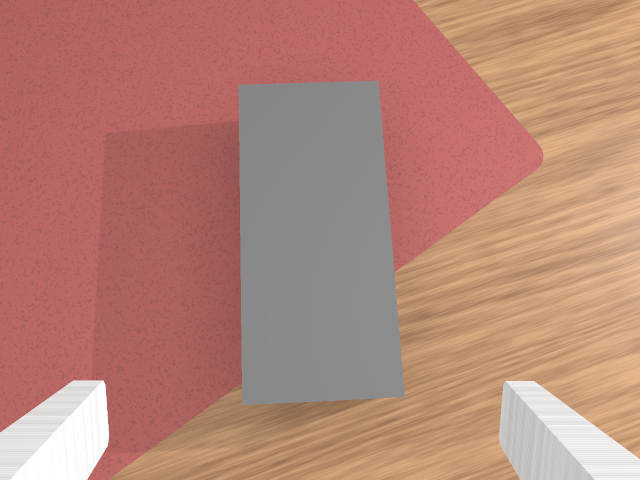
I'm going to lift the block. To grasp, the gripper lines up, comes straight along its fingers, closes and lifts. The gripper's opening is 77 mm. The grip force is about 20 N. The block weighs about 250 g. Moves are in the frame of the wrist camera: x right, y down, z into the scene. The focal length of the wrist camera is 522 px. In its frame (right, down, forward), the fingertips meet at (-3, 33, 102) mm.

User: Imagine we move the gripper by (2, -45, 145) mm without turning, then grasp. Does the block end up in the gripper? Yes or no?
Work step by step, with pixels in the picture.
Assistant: Open fingertips: (237, 214) and (399, 216)
Their height above the table: 4 mm
Way in: clear.
The fingers overlap it by 35 mm from their tips.
Width at the pads: 62 mm
Once gripped, the pads press on it head-on.
Weight: about 250 g
Center of mass: (315, 239)
The pads can hold that.
Answer: Yes

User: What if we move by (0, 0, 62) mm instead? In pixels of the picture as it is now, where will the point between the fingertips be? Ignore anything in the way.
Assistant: (311, 346)

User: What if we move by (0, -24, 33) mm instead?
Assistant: (309, 276)

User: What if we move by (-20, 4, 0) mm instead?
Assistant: (205, 429)

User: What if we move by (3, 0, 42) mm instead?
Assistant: (321, 360)

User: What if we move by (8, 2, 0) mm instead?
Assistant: (346, 423)

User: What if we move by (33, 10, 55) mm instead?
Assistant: (421, 382)

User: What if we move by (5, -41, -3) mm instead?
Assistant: (331, 199)

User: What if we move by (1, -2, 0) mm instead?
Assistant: (309, 399)
